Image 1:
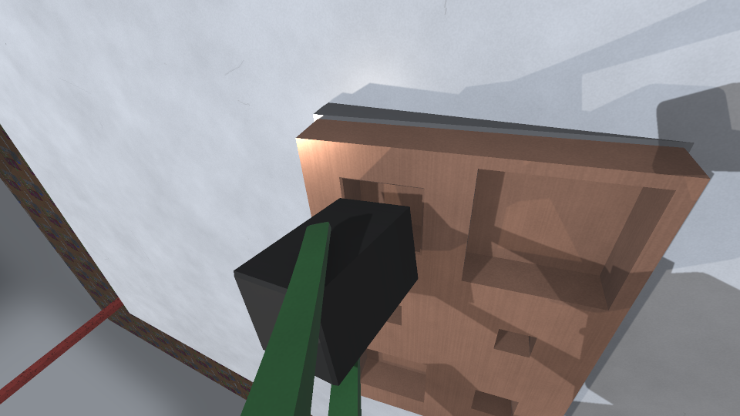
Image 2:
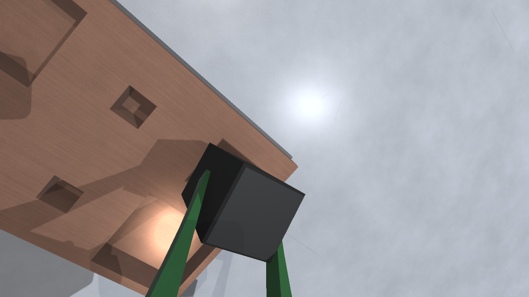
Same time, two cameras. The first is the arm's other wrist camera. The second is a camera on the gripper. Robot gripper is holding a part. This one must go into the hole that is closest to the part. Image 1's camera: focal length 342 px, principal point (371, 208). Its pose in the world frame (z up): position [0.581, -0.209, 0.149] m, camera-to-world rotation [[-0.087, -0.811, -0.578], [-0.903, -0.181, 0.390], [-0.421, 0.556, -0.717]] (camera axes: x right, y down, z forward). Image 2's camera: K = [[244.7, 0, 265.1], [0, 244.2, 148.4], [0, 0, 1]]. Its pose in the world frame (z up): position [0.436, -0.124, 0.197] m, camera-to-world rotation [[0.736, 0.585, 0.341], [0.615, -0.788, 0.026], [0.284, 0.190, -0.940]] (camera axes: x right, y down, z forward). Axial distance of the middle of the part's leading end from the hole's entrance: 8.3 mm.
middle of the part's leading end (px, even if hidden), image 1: (379, 236)
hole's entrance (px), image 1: (381, 217)
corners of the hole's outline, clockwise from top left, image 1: (341, 179), (422, 189), (419, 253), (349, 240)
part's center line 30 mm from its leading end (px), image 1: (340, 274)
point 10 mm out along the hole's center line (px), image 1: (375, 231)
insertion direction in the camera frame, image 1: [0.32, -0.58, 0.75]
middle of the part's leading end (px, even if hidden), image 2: (220, 178)
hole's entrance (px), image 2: (225, 176)
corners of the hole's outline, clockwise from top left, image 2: (222, 139), (262, 172), (228, 209), (186, 180)
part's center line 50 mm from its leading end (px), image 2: (249, 207)
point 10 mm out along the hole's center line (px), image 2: (226, 182)
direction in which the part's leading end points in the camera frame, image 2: [-0.44, -0.16, 0.88]
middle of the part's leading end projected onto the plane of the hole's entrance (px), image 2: (219, 174)
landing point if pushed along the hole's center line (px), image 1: (385, 225)

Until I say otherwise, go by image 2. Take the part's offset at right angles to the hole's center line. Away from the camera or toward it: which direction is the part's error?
Toward the camera.

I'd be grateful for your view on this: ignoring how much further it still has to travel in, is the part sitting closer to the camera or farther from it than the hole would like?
closer

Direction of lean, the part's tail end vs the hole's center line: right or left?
right

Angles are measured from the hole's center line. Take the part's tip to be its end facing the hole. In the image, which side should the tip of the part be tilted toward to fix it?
Right

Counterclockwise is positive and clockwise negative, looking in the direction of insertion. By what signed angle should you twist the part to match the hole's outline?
-10°

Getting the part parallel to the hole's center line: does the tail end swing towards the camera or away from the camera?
away

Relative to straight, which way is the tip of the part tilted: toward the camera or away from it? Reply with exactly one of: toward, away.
away
